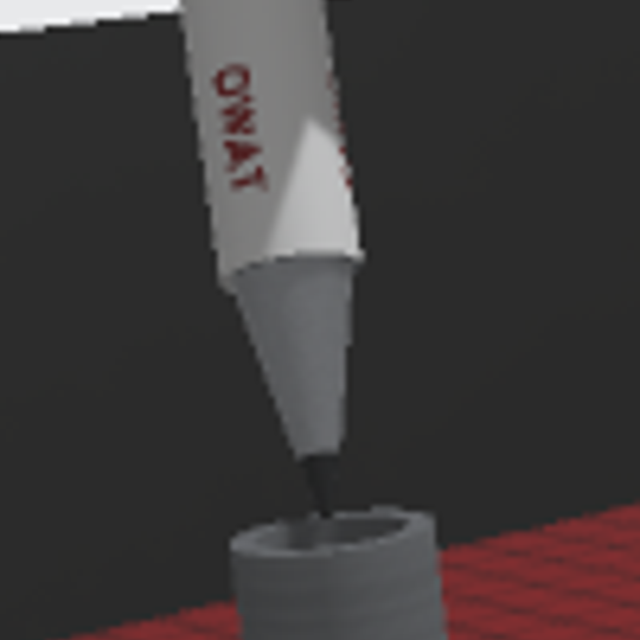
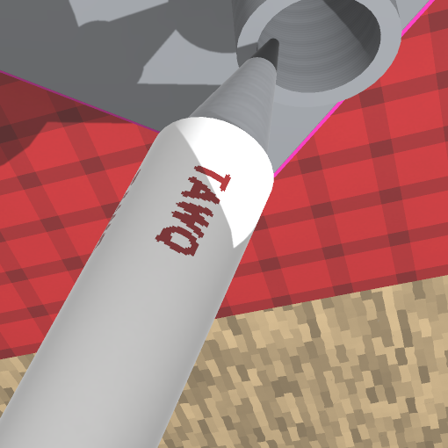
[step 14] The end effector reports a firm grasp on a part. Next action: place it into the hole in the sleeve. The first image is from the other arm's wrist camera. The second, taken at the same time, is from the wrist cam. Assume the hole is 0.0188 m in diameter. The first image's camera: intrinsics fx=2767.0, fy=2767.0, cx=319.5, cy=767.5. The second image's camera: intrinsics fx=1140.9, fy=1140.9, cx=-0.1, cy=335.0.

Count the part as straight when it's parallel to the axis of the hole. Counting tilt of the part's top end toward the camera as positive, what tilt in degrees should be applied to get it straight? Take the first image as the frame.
21°
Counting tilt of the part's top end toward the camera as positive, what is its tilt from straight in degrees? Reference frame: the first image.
-21°
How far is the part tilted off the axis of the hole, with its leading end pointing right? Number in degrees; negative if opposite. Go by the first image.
+1
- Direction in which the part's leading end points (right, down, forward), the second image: [0.42, -0.71, 0.56]
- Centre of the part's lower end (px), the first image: (327, 518)
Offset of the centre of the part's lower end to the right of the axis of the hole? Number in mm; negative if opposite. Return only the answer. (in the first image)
0
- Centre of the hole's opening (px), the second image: (317, 46)
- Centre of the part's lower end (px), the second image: (273, 43)
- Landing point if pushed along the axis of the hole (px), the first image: (327, 521)
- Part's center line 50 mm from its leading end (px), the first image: (269, 126)
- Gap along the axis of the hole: 0 mm
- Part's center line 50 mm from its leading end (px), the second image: (165, 261)
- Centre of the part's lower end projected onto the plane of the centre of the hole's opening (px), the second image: (273, 41)
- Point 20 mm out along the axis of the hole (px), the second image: (332, 134)
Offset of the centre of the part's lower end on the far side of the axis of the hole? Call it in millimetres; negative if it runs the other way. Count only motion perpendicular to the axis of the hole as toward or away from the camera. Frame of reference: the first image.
+7
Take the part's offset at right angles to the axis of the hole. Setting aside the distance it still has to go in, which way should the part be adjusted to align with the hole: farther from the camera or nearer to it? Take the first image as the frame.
Nearer
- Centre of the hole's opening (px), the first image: (331, 532)
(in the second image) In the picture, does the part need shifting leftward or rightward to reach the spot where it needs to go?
It needs shifting rightward.
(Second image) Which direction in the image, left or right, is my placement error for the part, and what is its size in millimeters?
Left, 6 mm
